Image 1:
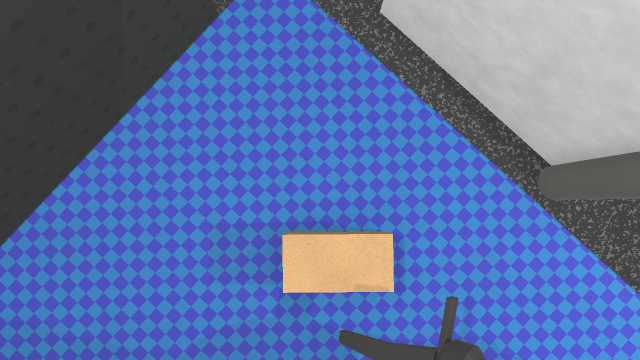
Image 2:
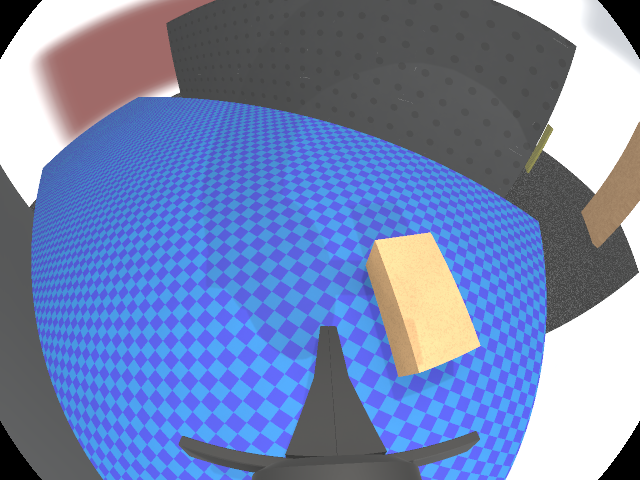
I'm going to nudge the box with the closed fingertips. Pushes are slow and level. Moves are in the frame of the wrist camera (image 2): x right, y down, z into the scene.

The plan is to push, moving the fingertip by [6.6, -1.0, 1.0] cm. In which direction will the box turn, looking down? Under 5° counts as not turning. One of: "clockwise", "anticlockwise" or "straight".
straight
